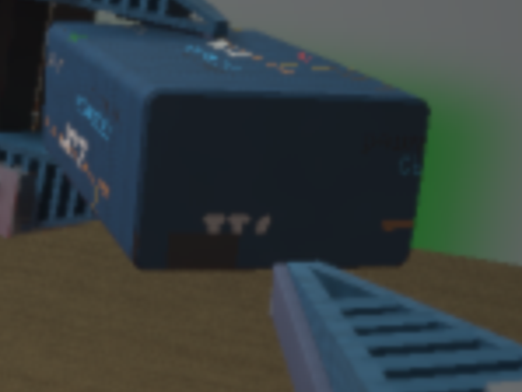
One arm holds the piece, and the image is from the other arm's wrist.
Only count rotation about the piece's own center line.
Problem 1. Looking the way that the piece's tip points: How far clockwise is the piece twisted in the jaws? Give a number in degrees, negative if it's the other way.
7
